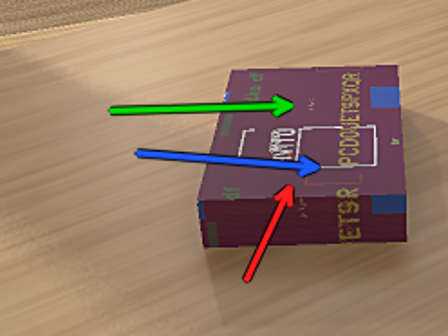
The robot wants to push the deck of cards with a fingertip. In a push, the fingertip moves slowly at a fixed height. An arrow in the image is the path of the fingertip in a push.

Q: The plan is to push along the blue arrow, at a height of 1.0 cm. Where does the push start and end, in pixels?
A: From [138, 153] to [316, 167]

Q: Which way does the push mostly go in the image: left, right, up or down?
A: right

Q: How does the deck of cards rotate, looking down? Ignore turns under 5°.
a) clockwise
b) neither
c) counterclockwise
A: c
